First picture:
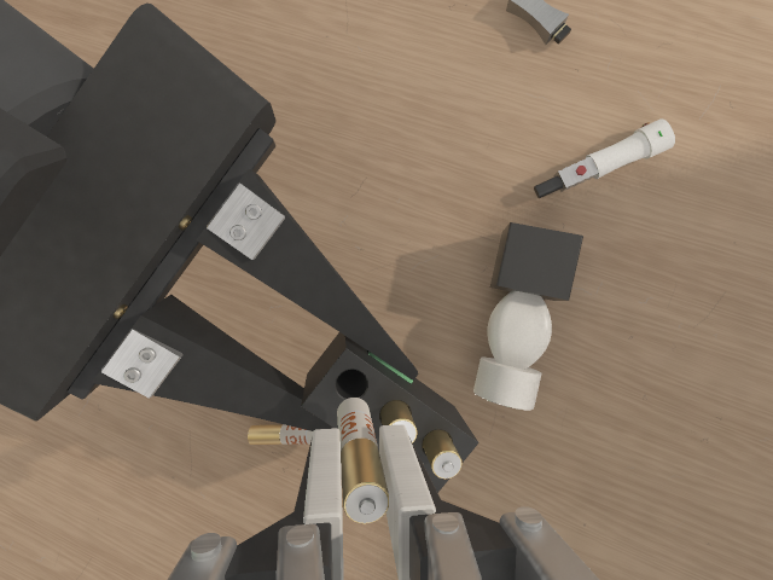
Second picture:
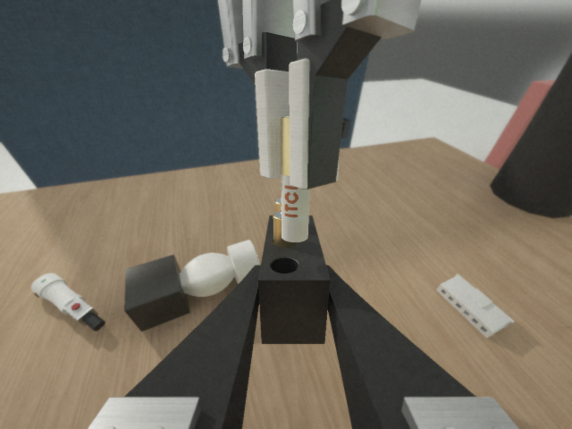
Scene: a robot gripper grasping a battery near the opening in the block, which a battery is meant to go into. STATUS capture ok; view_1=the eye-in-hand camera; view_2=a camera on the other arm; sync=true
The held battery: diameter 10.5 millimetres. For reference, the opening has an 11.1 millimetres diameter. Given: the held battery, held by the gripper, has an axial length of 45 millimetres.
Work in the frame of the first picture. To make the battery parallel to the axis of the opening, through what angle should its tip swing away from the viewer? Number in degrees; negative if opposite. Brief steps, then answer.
If it were straight, the battery would be seen about 26° from end-on
It's seen about 27° from end-on
Its tail end leans 27 - 26 = 1° away from the viewer, so its tip points toward the viewer
So: 1

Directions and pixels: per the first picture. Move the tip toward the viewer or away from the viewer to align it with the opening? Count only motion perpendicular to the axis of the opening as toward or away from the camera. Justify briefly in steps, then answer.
The first picture: tip at [353, 411], opening at [351, 384]
The second picture: tip at [294, 237], opening at [284, 264]
Let g be the gap along the axis, d the offset away from the first picture's camera, and s the offset to the right in the first picture
s ≈ -0.5 mm
In the first picture it looks 8.6 mm out along the axis: 0.37 g + 0.93 d = 8.6
In the second picture it looks 10.5 mm out along the axis: 0.83 g + 0.38 d + 0.41 s = 10.5
Solving: g = 10.6 mm, d = 5.0 mm
So: toward

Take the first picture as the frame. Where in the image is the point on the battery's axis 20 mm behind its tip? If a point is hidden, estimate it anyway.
[358, 445]

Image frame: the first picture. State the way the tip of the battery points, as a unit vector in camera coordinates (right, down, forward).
[-0.13, -0.19, 0.97]

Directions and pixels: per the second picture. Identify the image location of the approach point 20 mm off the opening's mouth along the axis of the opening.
[284, 218]

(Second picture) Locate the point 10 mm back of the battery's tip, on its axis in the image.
[295, 213]

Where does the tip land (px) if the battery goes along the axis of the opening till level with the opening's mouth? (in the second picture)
[294, 260]

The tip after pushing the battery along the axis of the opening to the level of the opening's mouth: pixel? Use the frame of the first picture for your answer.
[351, 398]

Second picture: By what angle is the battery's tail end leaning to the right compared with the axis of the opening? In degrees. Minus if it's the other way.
0
